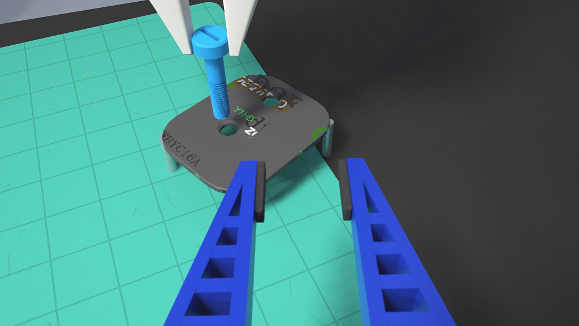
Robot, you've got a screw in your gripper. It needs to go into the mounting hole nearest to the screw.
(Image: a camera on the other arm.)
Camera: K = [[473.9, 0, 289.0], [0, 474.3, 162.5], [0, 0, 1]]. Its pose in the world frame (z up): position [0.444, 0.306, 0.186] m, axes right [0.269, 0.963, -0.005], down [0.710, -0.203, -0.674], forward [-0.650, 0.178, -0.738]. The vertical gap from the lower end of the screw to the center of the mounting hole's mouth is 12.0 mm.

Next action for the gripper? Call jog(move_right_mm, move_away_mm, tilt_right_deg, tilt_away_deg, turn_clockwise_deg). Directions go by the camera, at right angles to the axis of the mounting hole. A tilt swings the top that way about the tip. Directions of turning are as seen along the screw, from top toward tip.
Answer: jog(2.3, 3.0, 0, 3, 0)

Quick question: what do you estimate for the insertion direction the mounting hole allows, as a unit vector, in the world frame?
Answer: [0.00, 0.00, -1.00]

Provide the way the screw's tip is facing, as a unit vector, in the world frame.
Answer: [-0.04, 0.01, -1.00]

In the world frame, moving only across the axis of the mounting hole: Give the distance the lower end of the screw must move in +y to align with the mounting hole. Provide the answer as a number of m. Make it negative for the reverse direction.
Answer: 0.003

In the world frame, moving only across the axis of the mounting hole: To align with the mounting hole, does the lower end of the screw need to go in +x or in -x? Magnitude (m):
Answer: 0.003 m -x
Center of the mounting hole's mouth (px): (228, 127)
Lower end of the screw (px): (222, 113)
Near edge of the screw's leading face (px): (222, 119)
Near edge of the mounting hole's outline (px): (229, 133)
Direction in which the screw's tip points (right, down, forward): [0.00, 0.64, 0.77]
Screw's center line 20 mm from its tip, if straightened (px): (216, 79)
